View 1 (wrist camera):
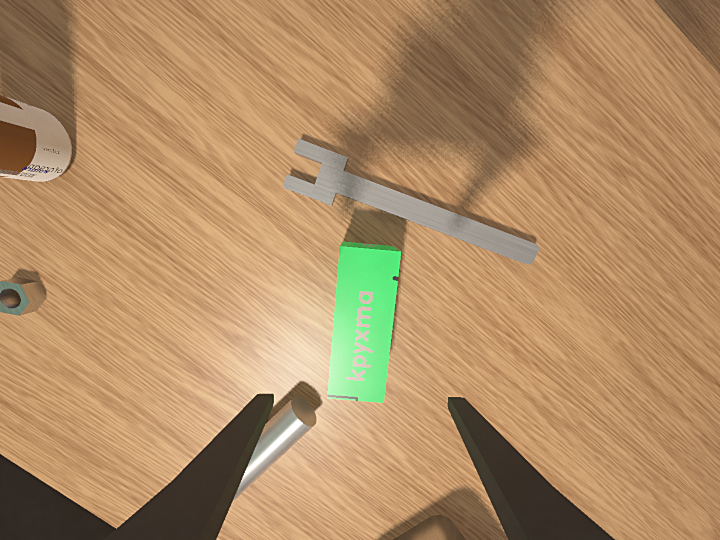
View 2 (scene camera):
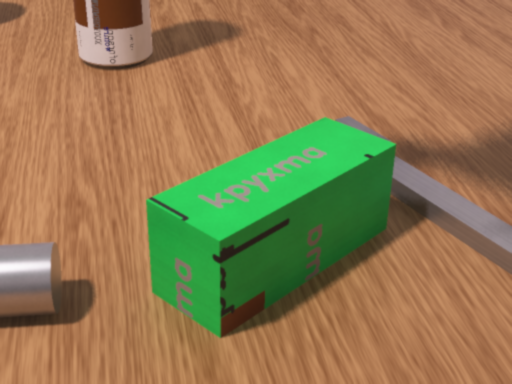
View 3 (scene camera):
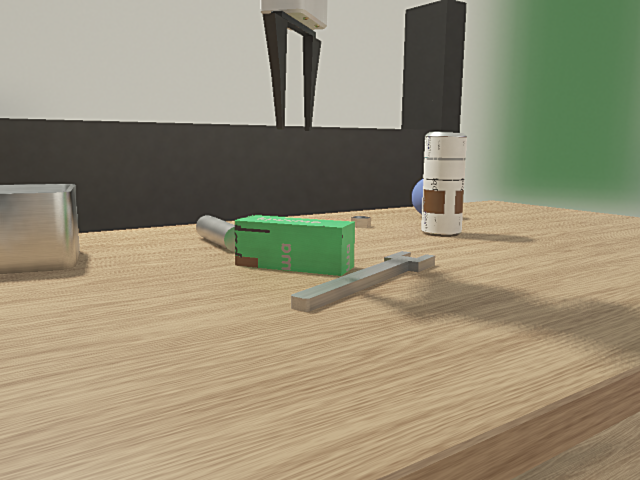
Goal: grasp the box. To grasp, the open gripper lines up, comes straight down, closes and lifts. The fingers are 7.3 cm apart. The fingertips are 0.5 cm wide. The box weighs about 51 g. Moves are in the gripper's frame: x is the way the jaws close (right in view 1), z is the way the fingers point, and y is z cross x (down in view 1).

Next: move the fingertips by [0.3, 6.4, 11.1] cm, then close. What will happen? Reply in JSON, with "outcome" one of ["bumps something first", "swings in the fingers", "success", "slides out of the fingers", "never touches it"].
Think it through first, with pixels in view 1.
Open fingertips: [314, 393] and [405, 395]
Their height above the table: 2.1 cm
Way in: clear.
Between the pads: nothing. They close 0.6 cm to the side of it.
Answer: {"outcome": "never touches it"}
